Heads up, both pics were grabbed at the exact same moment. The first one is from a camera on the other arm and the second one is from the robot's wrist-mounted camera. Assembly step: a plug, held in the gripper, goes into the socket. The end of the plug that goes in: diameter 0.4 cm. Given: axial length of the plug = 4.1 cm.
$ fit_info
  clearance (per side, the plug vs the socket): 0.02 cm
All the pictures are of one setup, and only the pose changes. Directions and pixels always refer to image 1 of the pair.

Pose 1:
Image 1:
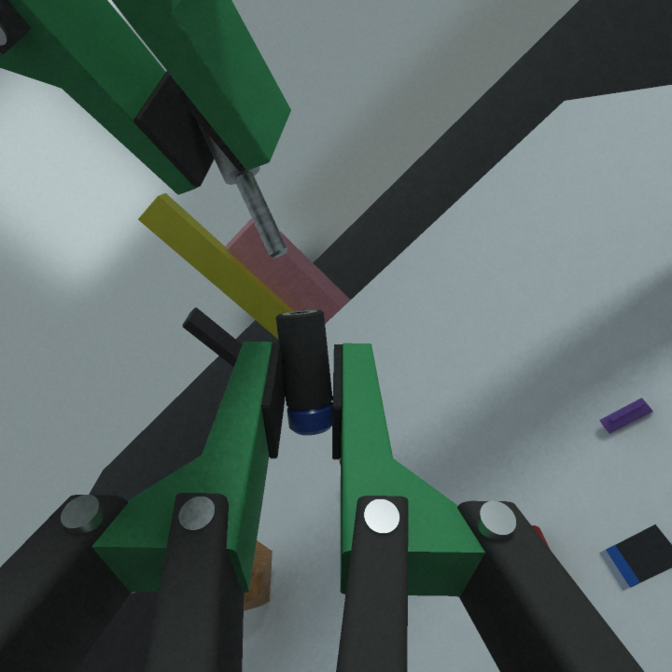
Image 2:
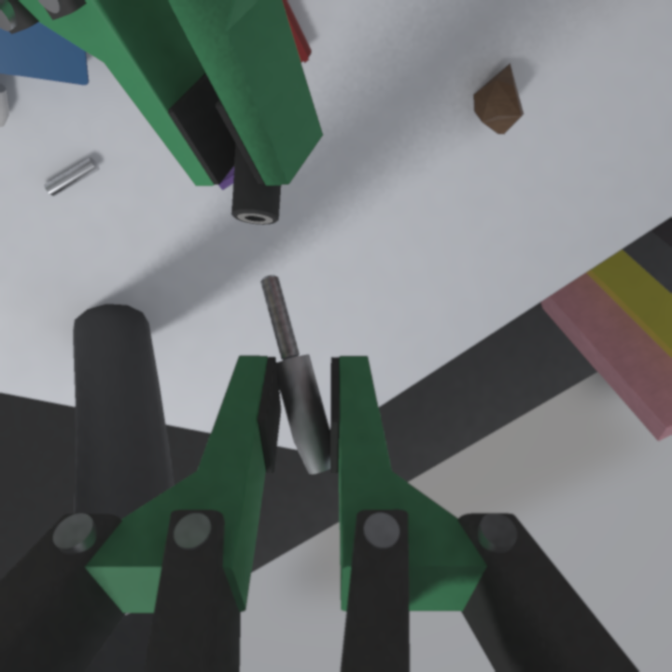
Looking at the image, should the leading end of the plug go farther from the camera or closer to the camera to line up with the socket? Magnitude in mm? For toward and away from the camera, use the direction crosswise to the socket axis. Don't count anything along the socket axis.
2 mm closer
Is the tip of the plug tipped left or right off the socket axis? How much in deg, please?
18° right

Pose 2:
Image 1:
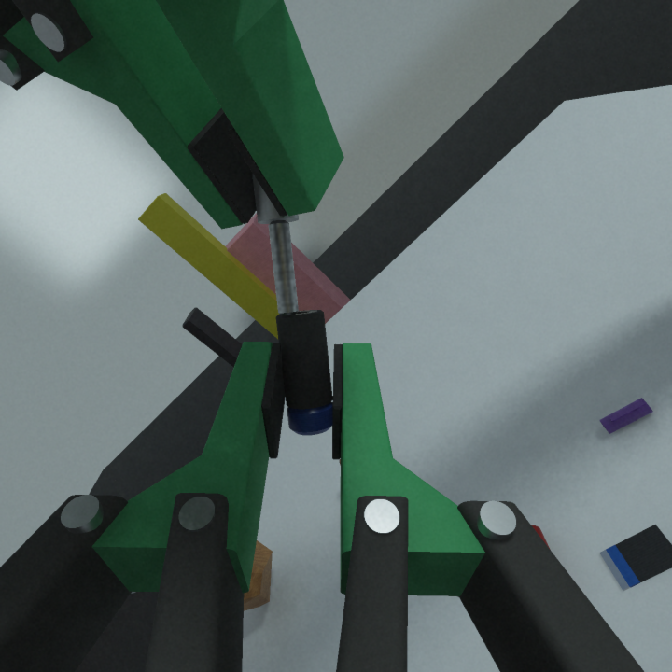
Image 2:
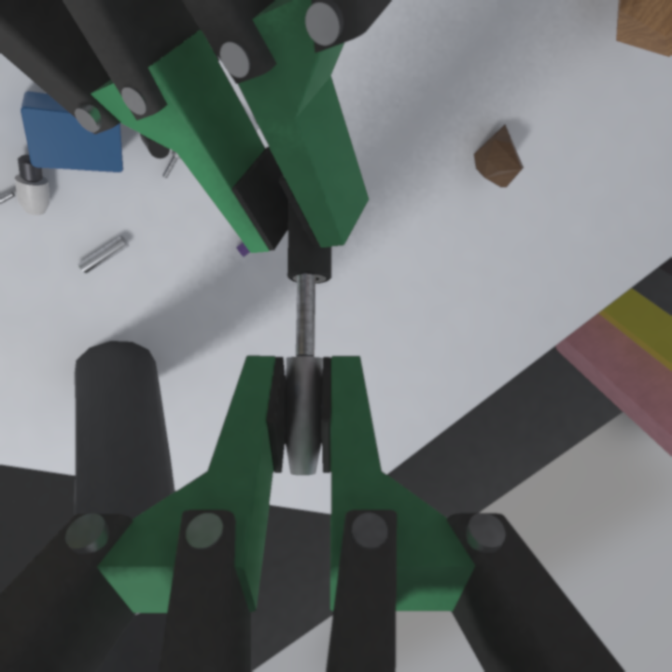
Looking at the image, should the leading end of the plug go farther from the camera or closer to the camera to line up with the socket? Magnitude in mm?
4 mm farther
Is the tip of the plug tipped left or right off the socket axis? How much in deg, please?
0°

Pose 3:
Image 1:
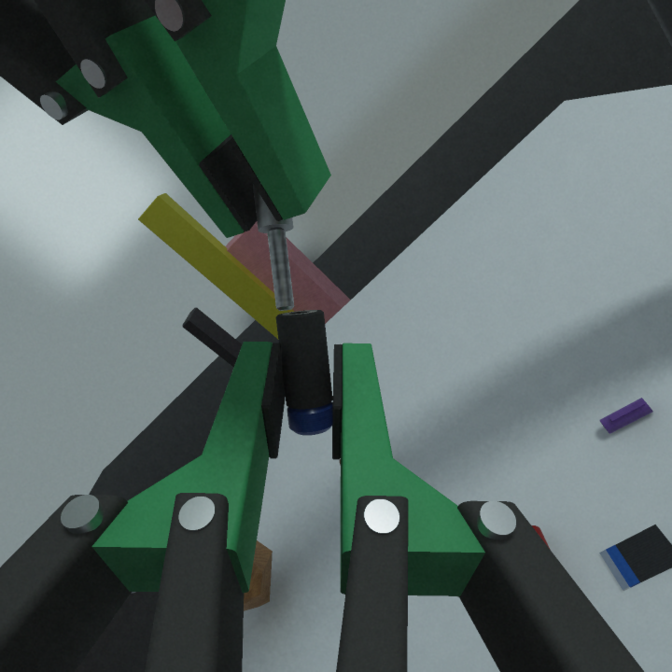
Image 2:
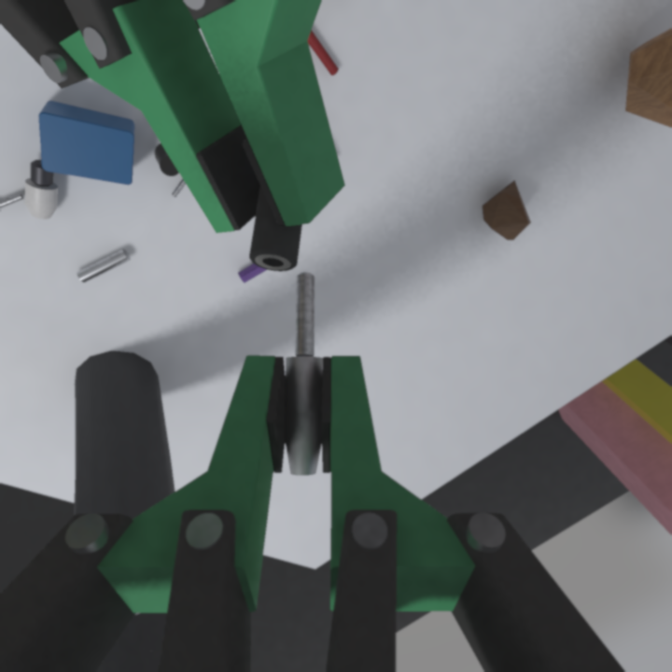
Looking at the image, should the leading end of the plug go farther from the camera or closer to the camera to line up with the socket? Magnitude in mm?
7 mm closer
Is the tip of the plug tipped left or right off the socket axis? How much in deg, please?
0°

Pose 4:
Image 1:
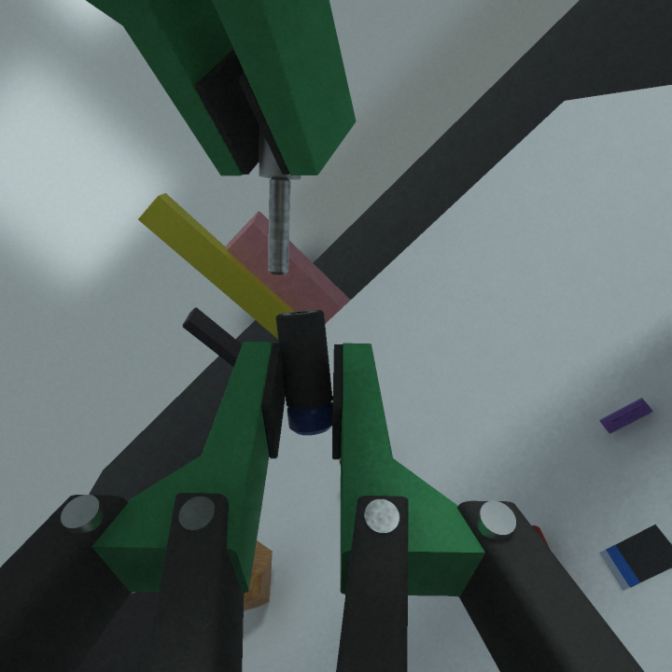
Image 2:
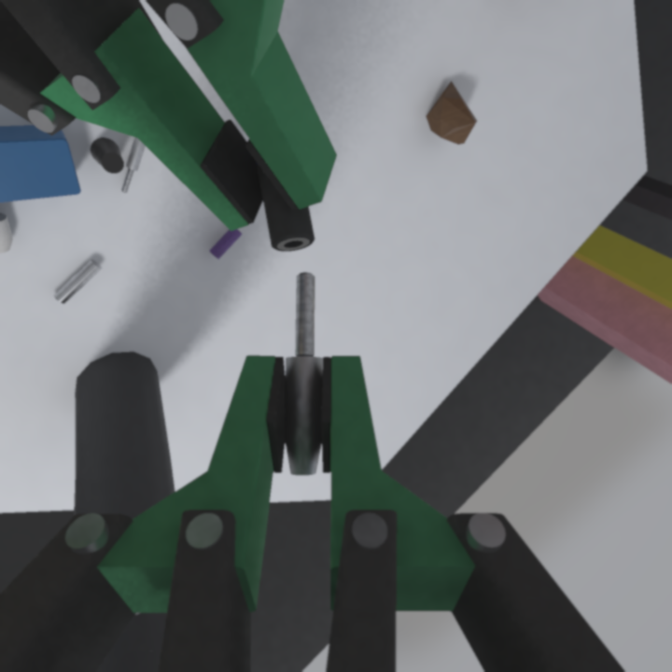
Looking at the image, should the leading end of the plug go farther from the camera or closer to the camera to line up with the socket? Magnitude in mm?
2 mm farther
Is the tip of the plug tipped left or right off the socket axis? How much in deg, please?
8° left
